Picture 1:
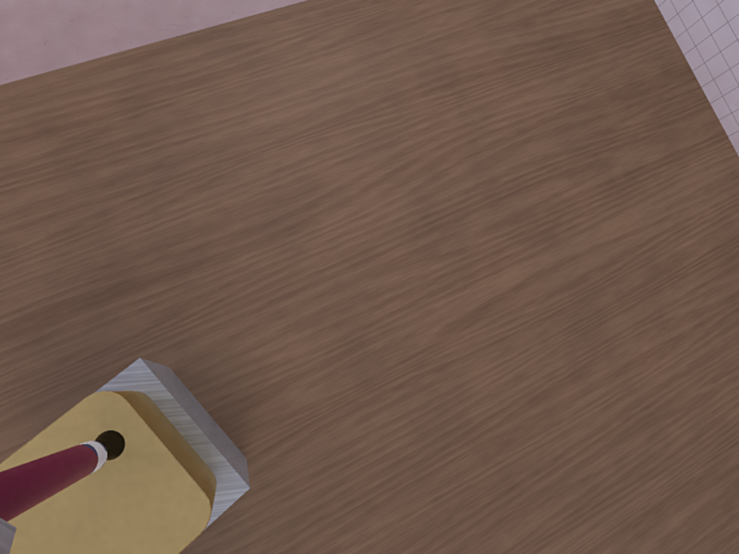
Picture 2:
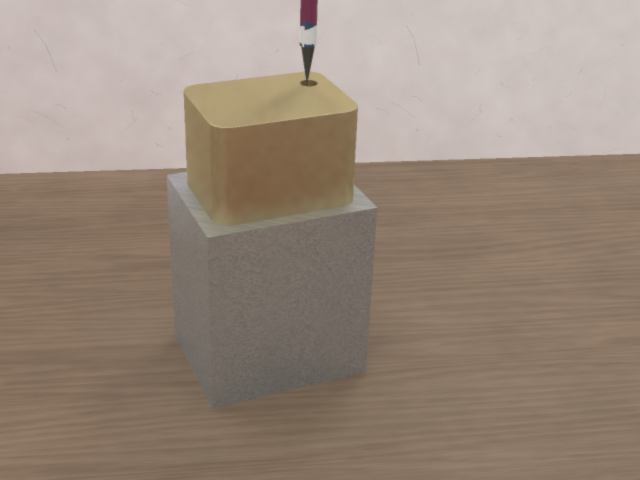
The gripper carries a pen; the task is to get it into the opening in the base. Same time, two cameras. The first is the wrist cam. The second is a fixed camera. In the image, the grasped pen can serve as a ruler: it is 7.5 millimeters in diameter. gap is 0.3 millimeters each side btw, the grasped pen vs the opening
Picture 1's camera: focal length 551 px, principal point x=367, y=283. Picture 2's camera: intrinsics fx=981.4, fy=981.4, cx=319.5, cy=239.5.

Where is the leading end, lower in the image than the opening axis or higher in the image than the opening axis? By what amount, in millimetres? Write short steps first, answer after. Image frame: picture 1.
Leading end at x=106, y=449, opening at x=109, y=445
Gap along the axis ≈ 1.1 mm
Pushed straight in, it lands at x=107, y=448
Its miss has a component of 3.5 px toward the bottom of the picture
Scale that way ≈ 3.7 px/mm
Offset = 3.5 / 3.7 = 0.9 mm
Answer: Lower, 0.9 mm
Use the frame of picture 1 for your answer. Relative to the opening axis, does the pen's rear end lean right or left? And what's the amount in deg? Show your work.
Leading end at x=106, y=449
50 mm back along its center line: x=47, y=476
If it were straight, that would be at x=47, y=476
The difference has a component of 0.0 px left
At about 5.74 px/mm, that's 0.0 / 5.74 = 0.0 mm
Its rear end leans asin(0.0 / 50) = 0° that way
Answer: 0°
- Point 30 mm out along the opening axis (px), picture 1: x=80, y=457
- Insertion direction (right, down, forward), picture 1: [-0.23, 0.18, 0.96]
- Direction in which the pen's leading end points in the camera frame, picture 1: [-0.23, 0.18, 0.96]
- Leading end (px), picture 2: x=307, y=81
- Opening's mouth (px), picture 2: x=308, y=83
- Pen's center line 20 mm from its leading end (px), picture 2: x=308, y=38
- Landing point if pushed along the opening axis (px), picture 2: x=306, y=83
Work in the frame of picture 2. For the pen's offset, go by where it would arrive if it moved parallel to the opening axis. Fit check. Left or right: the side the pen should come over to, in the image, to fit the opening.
Right
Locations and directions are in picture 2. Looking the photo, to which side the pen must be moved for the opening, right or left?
Right
